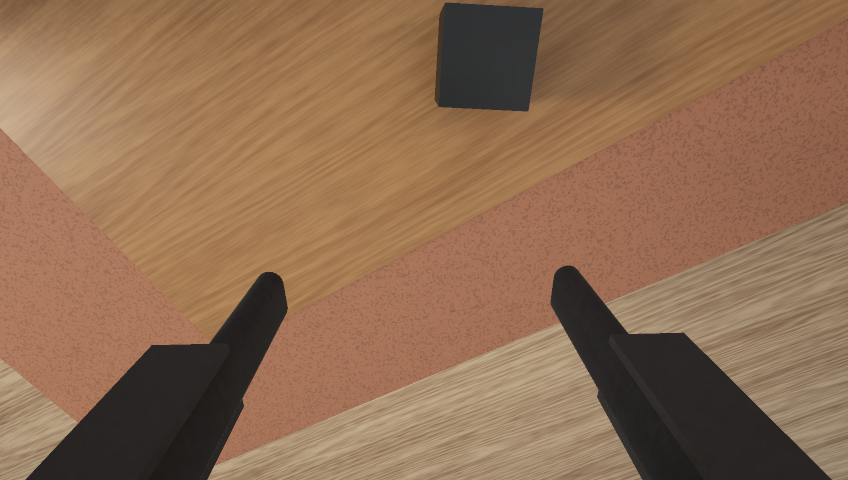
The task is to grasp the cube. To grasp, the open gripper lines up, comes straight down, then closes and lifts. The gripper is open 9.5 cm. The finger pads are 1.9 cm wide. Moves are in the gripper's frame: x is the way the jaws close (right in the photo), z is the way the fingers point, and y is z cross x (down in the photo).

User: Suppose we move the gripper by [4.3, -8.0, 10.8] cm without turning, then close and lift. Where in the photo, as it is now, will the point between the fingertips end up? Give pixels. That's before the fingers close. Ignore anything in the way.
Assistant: [496, 52]

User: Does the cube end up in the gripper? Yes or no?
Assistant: Yes
